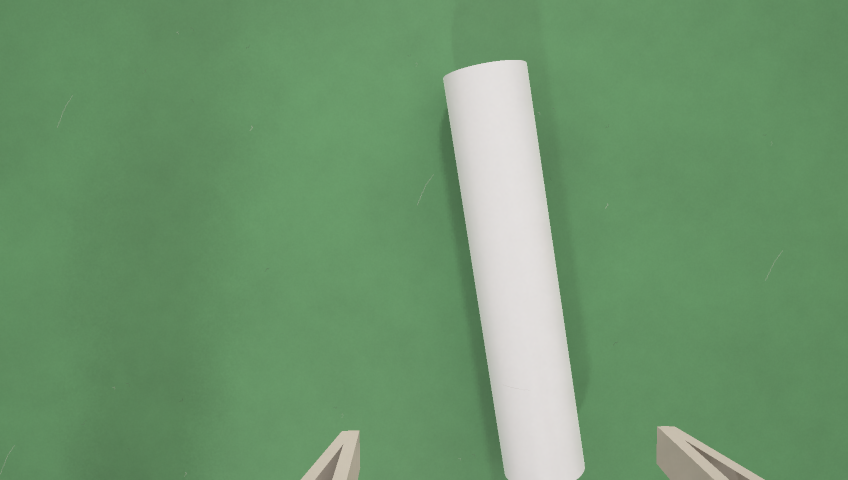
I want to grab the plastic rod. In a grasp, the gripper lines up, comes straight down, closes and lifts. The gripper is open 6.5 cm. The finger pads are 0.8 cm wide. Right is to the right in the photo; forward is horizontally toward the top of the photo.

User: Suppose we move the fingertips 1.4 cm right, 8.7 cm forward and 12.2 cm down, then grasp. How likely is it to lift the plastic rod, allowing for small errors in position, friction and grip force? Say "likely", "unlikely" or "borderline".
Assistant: unlikely
